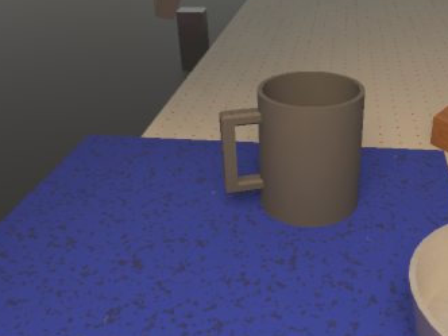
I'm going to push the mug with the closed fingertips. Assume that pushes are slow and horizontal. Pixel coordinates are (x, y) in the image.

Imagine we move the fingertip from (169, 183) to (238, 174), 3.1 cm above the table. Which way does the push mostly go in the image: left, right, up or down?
right

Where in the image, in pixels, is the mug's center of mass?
(302, 155)

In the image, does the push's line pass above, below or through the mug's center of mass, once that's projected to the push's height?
Through it

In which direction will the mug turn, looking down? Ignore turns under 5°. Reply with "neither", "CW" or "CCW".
neither
